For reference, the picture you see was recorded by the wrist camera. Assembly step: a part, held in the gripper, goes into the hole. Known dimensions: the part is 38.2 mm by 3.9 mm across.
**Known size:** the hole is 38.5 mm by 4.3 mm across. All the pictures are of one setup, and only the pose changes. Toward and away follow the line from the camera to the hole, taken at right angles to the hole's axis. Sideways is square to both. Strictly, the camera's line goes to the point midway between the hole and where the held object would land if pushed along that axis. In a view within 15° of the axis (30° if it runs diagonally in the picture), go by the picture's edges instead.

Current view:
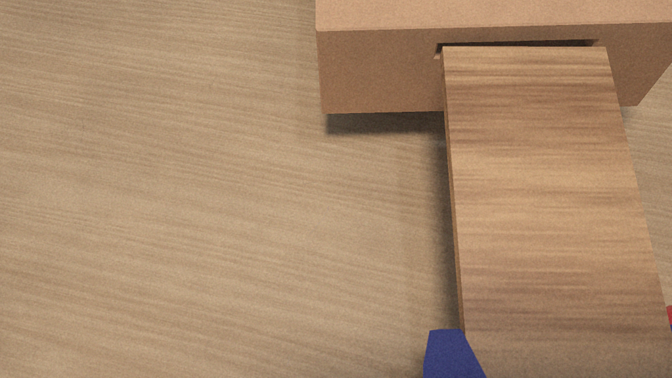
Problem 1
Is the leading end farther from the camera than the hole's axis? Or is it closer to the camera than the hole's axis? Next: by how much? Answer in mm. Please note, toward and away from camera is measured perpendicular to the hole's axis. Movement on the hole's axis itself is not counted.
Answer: Closer, 2 mm
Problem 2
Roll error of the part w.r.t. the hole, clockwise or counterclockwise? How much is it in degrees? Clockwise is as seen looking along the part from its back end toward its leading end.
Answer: 0°
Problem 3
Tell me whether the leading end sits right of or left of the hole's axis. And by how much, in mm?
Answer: Right, 1 mm
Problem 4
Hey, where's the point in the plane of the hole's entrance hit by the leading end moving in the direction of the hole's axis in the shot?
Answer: (518, 41)

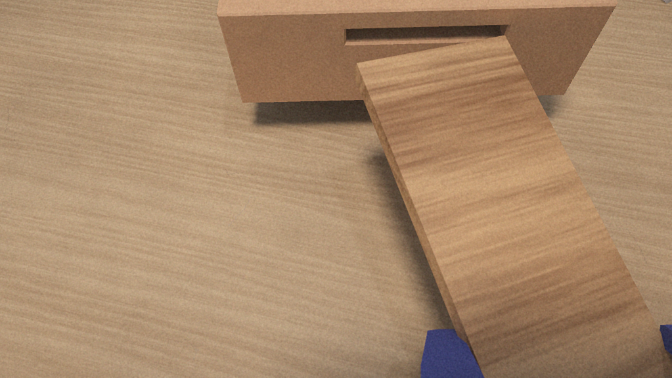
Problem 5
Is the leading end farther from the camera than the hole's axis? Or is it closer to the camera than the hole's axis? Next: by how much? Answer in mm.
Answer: Closer, 2 mm
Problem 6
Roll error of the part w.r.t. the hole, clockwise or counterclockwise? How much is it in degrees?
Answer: Clockwise, 10°
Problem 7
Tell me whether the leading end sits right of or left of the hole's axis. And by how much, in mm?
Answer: Right, 1 mm
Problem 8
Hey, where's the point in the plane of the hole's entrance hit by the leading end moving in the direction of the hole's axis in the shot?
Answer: (427, 27)

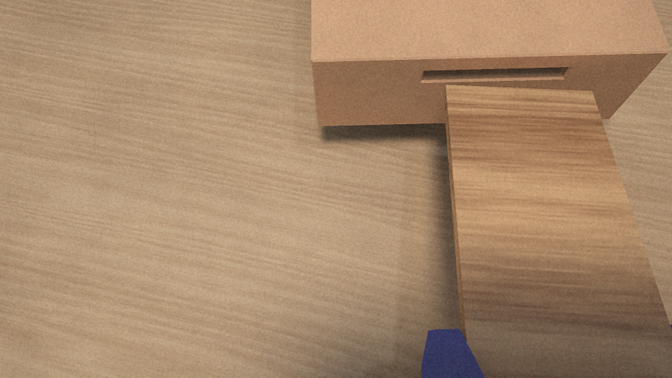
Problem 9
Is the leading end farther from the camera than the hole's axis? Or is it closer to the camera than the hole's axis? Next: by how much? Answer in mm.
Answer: Farther, 4 mm
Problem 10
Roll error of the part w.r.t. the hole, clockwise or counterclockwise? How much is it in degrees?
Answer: 0°
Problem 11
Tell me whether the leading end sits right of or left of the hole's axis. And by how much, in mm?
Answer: Right, 4 mm
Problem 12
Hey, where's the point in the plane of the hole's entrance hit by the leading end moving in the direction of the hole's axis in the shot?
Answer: (513, 78)

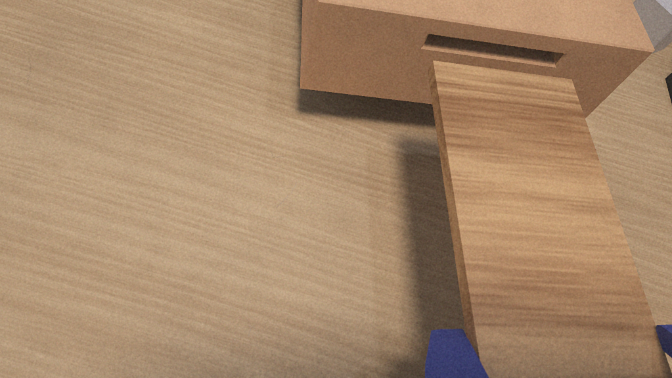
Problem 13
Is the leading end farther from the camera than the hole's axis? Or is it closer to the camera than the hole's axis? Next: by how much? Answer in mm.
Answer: 0 mm
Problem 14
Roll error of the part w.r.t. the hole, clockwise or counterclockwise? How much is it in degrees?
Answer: 0°
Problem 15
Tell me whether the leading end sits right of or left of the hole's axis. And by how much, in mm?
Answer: 0 mm
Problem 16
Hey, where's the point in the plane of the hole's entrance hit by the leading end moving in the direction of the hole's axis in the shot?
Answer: (494, 51)

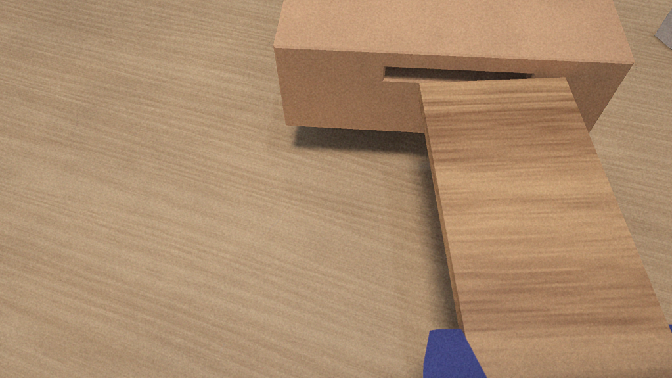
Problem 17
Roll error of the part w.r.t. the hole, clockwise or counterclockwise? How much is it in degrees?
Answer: 0°
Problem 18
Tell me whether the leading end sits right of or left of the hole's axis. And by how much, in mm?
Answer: Right, 8 mm
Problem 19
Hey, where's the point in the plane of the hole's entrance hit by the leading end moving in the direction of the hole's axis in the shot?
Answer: (489, 78)

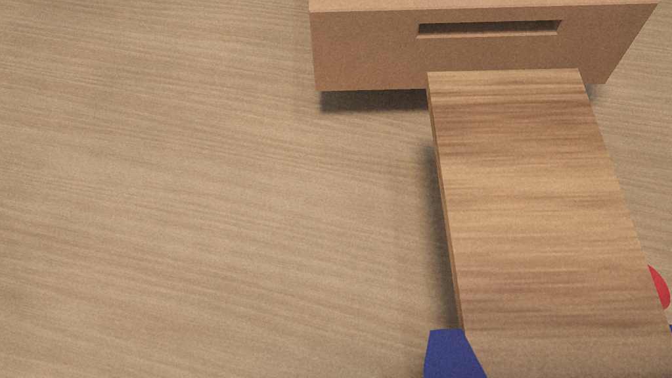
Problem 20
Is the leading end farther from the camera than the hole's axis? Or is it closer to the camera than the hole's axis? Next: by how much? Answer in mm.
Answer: 0 mm
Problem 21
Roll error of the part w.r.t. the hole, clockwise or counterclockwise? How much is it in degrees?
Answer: 0°
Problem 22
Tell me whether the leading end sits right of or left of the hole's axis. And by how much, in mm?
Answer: 0 mm
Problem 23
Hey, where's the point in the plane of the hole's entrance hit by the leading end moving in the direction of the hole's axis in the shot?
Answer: (488, 29)

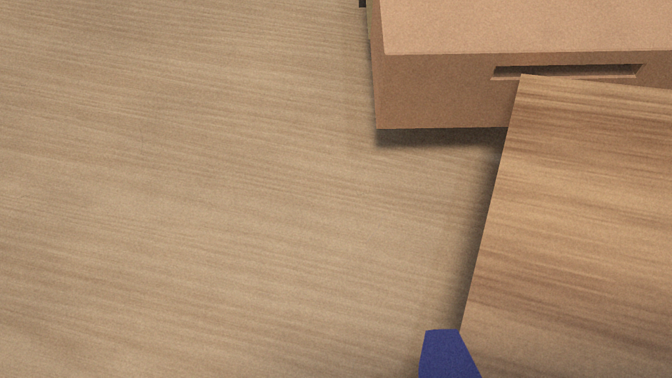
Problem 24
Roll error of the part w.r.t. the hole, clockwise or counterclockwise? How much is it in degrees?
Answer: Counterclockwise, 11°
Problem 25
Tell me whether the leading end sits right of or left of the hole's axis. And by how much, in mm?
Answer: Right, 6 mm
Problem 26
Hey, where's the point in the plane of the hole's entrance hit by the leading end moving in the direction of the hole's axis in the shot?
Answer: (591, 65)

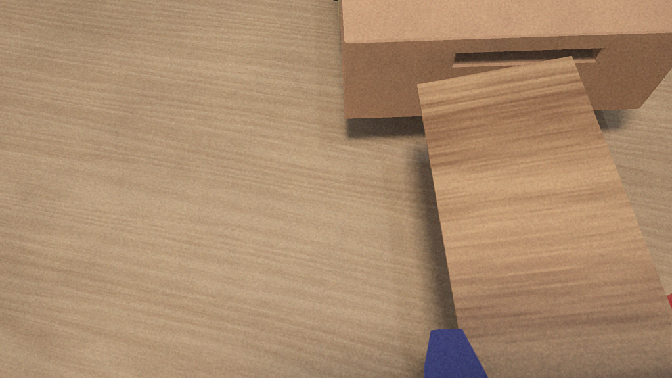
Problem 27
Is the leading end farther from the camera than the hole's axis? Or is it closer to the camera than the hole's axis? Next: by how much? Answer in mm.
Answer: Closer, 7 mm
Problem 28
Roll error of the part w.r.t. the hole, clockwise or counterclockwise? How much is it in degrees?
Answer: Counterclockwise, 12°
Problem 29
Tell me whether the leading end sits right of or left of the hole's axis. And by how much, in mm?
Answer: Left, 9 mm
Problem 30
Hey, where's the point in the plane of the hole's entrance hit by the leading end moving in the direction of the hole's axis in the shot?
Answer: (486, 54)
